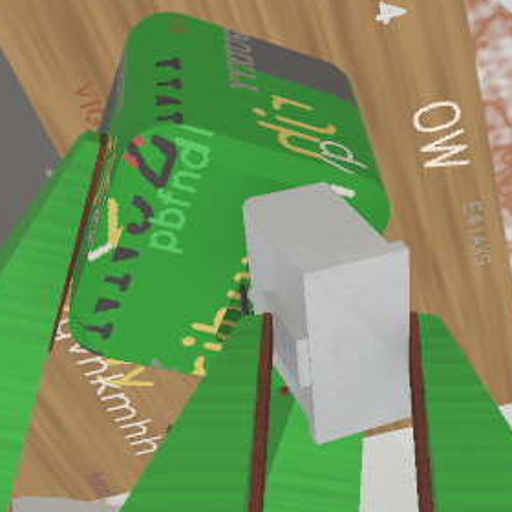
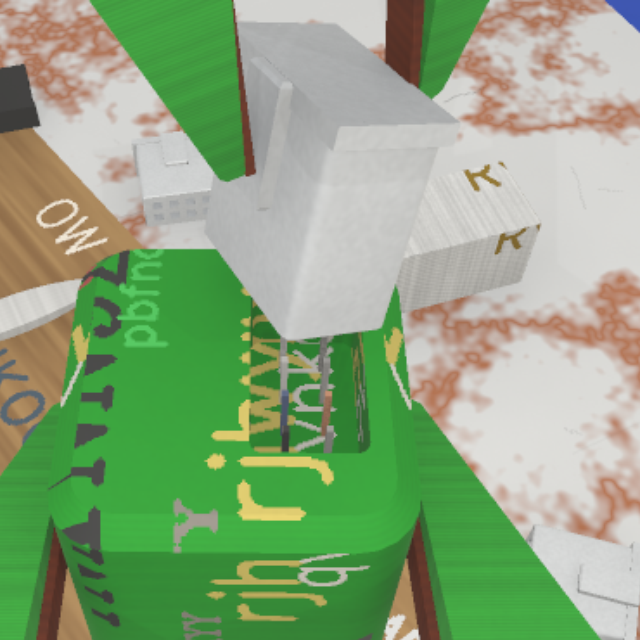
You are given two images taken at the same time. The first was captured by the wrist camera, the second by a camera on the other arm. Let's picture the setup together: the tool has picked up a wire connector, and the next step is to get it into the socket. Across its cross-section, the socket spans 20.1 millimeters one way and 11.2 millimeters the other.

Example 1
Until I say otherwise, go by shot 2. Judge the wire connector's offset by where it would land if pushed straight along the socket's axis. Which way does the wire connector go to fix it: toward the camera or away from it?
Toward the camera, 8 mm.
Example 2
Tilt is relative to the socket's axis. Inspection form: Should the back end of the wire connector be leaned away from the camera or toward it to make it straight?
The back end should be leaned 15° toward the camera.
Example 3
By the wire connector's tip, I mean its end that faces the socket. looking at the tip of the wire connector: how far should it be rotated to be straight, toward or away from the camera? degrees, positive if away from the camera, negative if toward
+15°
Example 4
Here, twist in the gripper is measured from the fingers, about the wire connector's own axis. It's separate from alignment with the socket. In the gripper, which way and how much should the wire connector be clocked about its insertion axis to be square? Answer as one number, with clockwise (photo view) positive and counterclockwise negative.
3°
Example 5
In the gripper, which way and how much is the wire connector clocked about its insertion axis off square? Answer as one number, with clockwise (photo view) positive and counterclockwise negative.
-3°
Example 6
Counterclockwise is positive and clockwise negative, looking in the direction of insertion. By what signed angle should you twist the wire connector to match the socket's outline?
-24°
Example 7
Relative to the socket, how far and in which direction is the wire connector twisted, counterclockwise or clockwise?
It's twisted 24° counterclockwise.
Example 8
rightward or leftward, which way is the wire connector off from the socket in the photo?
leftward
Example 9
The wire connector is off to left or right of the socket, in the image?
Left
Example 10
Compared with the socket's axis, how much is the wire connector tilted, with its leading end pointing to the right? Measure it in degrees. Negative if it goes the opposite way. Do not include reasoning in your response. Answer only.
-8
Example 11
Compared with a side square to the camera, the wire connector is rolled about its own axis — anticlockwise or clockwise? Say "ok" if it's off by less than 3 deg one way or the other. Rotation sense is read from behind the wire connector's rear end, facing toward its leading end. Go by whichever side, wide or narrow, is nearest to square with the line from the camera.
anticlockwise
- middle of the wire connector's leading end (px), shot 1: (291, 263)
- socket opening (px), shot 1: (279, 293)
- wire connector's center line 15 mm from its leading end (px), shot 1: (339, 323)
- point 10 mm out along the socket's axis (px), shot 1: (287, 345)
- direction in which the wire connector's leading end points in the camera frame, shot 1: [-0.37, -0.47, 0.80]
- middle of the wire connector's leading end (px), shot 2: (289, 278)
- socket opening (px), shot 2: (307, 366)
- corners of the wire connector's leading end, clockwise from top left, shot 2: (200, 230), (293, 223), (385, 330), (283, 344)
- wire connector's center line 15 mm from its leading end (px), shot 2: (322, 135)
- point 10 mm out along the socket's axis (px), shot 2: (313, 296)
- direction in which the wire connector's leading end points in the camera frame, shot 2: [-0.17, 0.75, 0.64]
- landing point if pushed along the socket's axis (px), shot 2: (287, 306)
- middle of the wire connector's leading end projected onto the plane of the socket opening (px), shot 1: (288, 243)
